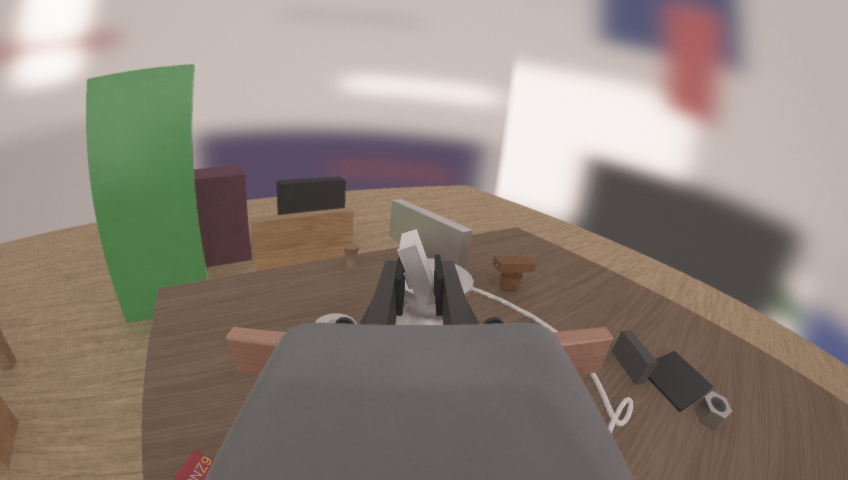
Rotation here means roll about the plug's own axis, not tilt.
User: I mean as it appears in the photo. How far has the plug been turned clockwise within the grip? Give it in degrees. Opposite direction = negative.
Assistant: -18.8
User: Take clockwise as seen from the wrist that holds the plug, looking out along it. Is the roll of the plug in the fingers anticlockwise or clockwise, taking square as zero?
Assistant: anticlockwise
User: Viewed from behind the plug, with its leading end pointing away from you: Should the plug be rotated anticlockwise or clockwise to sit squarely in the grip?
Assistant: clockwise
